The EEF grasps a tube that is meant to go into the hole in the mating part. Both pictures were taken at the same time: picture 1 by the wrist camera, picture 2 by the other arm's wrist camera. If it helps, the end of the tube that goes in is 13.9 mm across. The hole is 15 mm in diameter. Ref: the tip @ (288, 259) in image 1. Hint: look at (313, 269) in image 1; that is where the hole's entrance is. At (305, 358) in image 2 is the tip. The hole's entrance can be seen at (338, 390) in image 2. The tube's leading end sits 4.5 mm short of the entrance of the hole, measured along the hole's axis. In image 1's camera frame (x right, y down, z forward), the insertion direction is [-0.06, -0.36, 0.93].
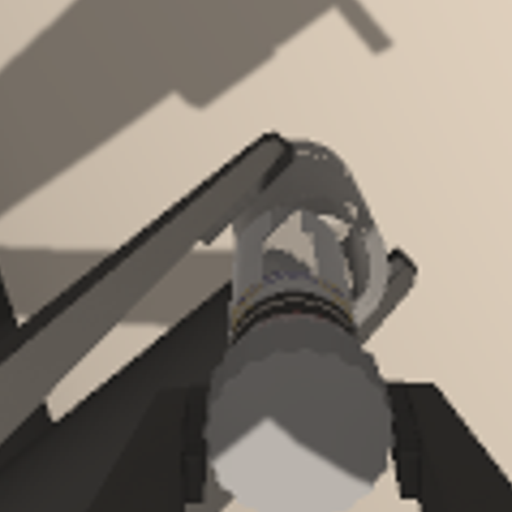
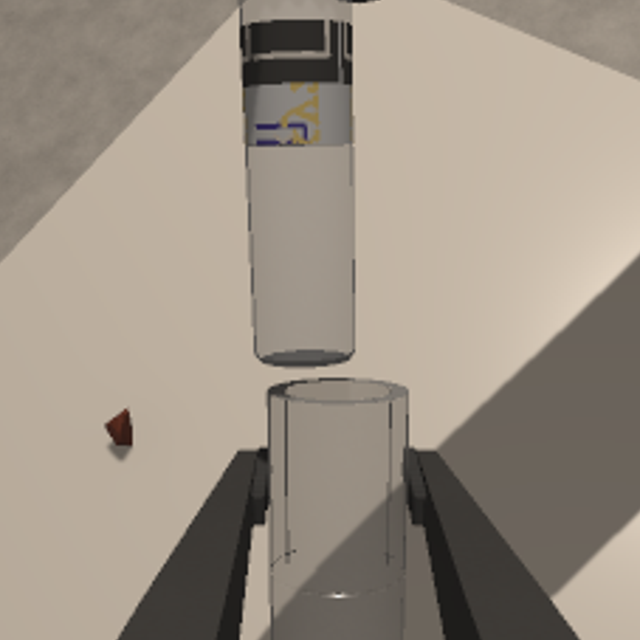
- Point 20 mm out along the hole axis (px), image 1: (327, 317)
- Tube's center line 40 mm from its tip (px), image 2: (296, 43)
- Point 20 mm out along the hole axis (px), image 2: (338, 243)
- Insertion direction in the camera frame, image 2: [0.00, 0.97, 0.25]
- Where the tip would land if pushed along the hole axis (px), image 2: (305, 390)
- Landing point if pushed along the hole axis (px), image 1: (286, 249)

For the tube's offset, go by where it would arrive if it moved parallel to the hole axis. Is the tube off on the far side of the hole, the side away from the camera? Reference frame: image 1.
No

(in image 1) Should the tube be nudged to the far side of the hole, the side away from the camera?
Yes

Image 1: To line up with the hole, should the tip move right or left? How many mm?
Right, 3 mm
